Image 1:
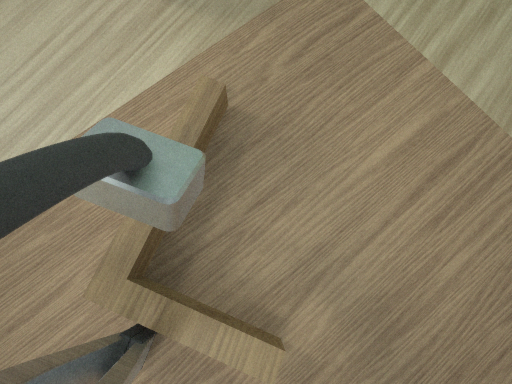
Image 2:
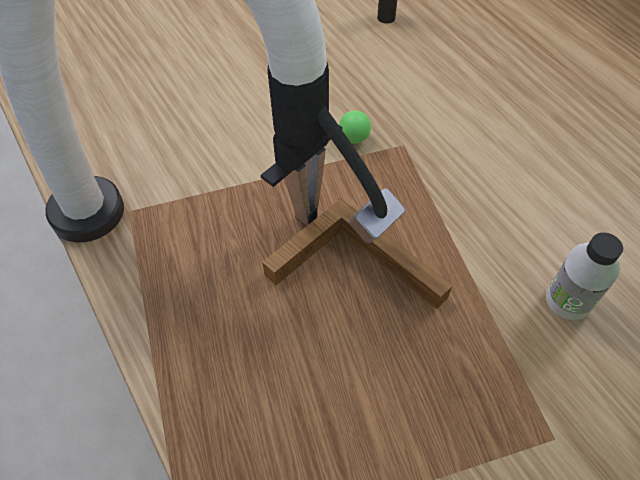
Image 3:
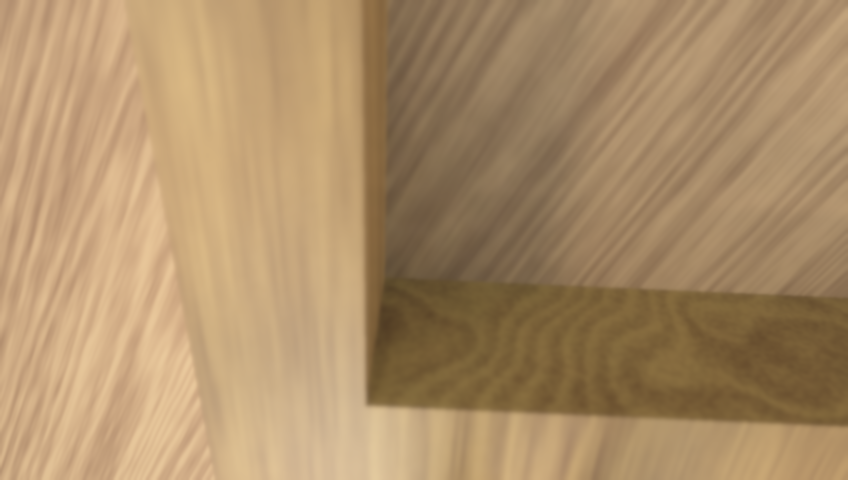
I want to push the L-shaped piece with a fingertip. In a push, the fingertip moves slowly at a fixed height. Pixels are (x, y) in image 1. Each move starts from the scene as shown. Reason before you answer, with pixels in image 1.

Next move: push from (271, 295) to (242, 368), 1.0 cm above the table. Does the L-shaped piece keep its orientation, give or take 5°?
Center of mass: (179, 236)
Looking along the push, its line passes 7.4 cm left of the center of mass.
Pushing on the left turns it clockwise.
Answer: No

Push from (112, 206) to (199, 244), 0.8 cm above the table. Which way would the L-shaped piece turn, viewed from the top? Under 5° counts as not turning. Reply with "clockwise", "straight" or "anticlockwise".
Center of mass: (179, 236)
The line of the push goes through the center of mass.
That leaves almost no lever to turn it.
Answer: straight

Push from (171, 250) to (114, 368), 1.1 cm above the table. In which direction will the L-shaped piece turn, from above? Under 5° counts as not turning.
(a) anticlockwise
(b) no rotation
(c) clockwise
Center of mass: (179, 236)
Looking along the push, its line passes 0.2 cm right of the center of mass.
That leaves almost no lever to turn it.
Answer: b

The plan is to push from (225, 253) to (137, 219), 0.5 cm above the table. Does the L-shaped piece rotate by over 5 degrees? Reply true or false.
Center of mass: (179, 236)
The line of the push goes through the center of mass.
That leaves almost no lever to turn it.
Answer: false

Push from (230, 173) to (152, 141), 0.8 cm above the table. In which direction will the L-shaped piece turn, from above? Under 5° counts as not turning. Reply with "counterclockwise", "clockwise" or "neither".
Center of mass: (179, 236)
Looking along the push, its line passes 5.7 cm right of the center of mass.
Pushing on the right turns it counterclockwise.
Answer: counterclockwise
